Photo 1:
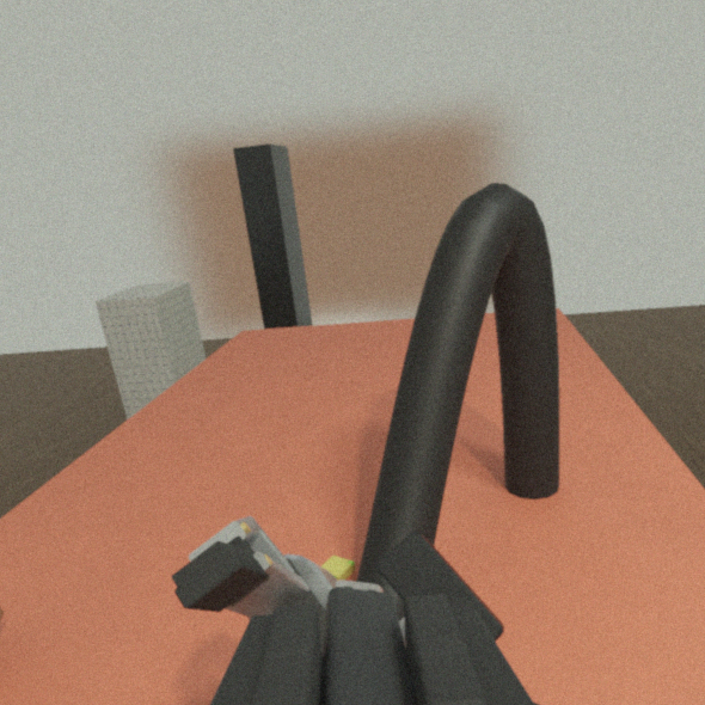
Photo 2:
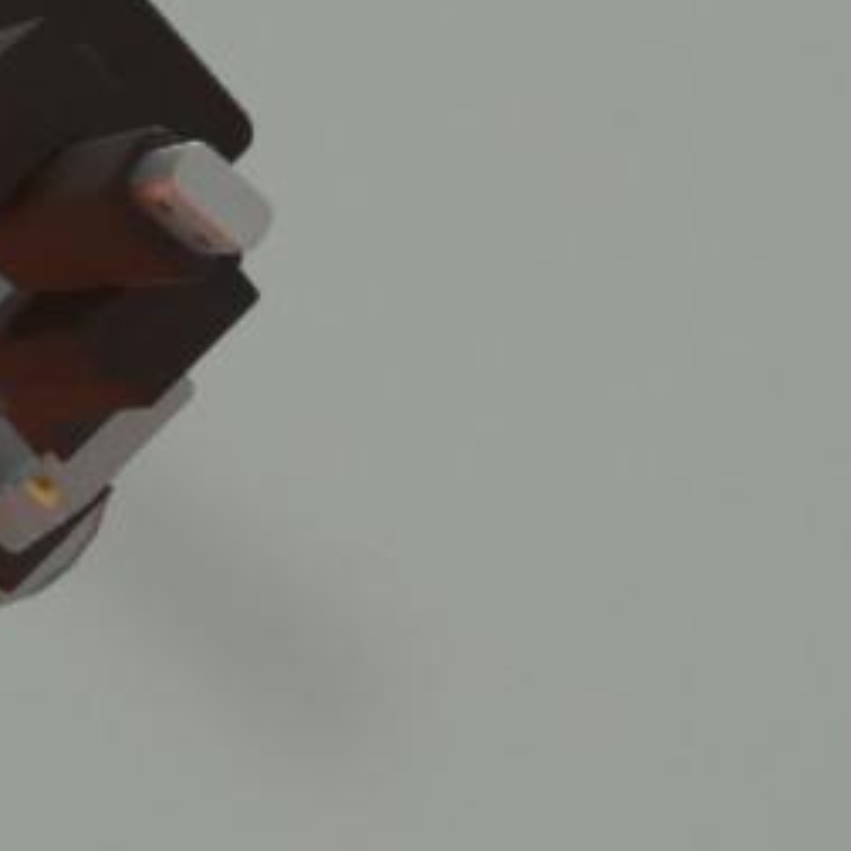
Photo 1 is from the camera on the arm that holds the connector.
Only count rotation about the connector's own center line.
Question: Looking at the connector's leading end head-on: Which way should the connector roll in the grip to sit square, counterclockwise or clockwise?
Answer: clockwise

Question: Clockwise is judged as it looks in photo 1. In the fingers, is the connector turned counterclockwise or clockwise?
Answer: clockwise

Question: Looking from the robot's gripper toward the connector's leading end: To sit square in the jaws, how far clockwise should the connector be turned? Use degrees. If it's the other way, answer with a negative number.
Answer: -13
